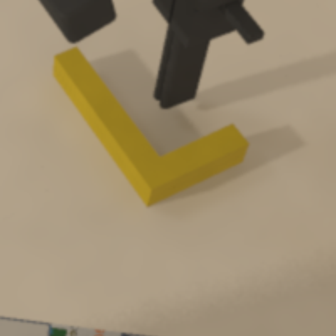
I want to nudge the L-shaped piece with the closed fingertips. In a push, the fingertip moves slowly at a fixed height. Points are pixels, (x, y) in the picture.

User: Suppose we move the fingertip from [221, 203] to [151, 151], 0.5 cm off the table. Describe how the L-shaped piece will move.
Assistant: It slides along with almost no turn.
